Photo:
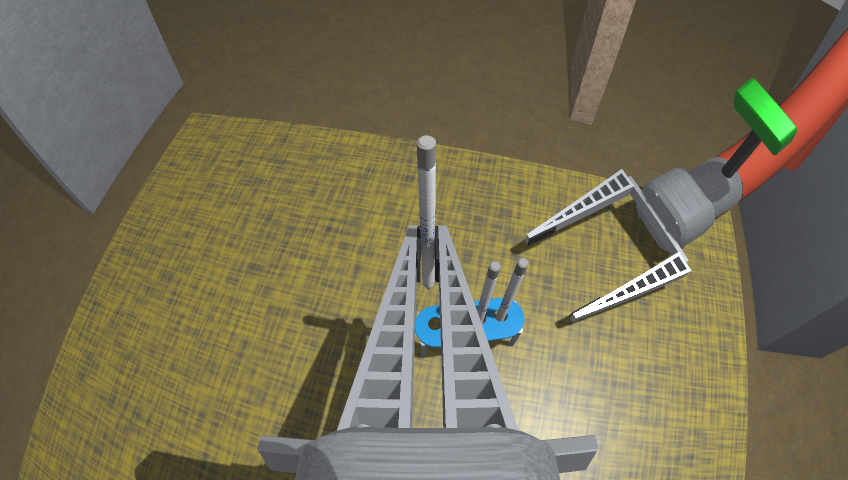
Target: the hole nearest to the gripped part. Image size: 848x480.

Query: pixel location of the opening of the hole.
(435, 323)
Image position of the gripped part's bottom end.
(428, 289)
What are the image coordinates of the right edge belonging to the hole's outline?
(442, 323)
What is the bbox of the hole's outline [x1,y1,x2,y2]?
[427, 316, 442, 330]
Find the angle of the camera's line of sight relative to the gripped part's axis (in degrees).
24°
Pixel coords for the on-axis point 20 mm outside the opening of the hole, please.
(435, 314)
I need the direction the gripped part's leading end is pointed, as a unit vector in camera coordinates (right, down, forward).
[0.01, 0.51, 0.86]
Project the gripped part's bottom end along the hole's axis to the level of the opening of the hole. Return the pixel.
(428, 327)
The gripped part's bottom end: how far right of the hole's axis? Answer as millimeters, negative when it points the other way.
-5.1
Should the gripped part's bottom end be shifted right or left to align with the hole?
Right
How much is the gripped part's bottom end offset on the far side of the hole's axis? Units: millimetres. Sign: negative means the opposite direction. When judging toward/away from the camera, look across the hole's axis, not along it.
-3.1
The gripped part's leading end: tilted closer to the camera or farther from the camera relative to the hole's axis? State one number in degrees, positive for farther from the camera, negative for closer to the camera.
0
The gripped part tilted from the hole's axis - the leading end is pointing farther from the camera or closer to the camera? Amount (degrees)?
0°
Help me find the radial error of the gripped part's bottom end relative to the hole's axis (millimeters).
6.0 mm
